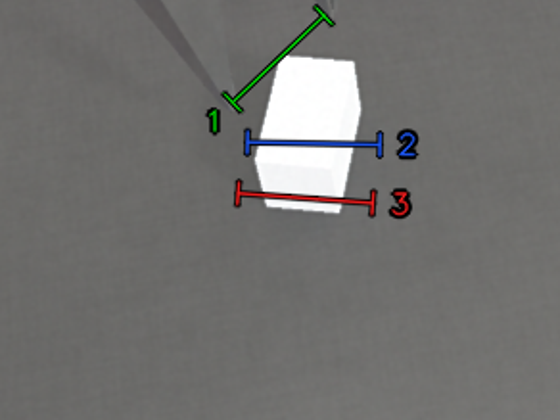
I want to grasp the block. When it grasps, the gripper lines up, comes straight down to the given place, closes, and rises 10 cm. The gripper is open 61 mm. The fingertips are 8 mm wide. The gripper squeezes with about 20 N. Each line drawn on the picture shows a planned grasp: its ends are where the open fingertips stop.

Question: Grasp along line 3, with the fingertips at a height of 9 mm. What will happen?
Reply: It's held firmly, and lifts cleanly.
